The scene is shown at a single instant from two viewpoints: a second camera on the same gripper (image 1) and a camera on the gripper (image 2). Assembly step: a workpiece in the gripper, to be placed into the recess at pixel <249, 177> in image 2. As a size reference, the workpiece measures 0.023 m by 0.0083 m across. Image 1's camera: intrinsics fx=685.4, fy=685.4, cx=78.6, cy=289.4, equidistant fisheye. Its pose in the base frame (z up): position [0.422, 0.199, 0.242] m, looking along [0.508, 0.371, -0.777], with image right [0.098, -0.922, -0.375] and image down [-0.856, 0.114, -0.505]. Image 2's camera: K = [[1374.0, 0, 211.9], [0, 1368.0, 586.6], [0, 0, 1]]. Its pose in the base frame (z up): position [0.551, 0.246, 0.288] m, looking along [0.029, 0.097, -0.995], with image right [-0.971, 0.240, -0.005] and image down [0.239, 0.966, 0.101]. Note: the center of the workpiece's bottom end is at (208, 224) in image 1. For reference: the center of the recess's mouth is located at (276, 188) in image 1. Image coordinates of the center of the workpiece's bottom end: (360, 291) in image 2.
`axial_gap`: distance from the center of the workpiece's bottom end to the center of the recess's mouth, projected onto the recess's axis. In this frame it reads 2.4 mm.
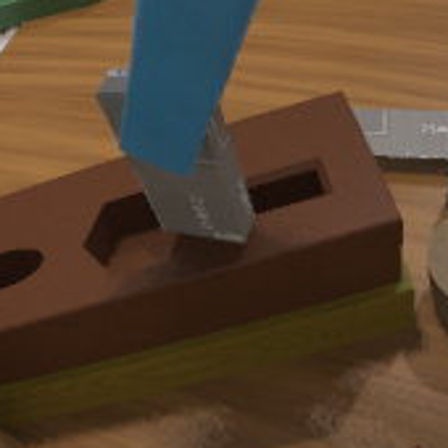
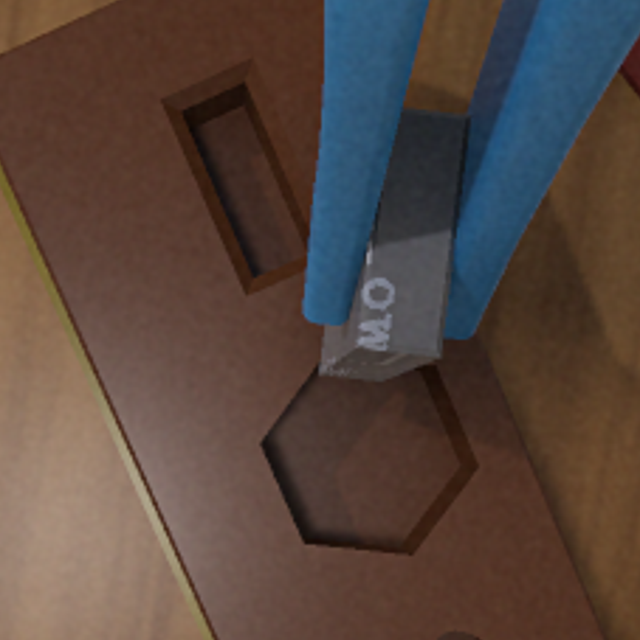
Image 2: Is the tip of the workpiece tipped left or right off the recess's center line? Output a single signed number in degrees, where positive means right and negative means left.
0.0
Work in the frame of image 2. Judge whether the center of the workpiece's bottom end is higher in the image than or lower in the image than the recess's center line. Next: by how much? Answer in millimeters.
Lower, 15.1 mm
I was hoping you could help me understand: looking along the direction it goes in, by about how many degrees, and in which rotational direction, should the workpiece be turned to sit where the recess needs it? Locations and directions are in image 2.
30.3° counterclockwise
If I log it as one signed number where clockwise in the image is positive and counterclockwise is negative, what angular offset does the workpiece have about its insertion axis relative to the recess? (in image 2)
30.3°
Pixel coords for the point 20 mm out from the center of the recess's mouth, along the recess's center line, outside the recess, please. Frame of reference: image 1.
(263, 137)
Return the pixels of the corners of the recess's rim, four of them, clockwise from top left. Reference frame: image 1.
(229, 188), (315, 163), (325, 189), (237, 214)
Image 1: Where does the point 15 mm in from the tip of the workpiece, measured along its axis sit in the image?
(194, 188)
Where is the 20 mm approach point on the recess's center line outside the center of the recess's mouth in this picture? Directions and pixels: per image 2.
(253, 144)
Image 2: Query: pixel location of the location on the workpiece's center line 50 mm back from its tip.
(413, 232)
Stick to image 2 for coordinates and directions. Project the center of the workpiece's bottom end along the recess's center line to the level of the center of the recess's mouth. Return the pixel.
(358, 293)
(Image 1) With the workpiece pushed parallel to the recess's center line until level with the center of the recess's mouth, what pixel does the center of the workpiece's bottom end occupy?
(210, 230)
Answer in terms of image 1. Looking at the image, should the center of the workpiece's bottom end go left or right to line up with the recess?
Right
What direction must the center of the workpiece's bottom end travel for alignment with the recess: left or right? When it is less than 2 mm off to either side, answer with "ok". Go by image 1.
Right
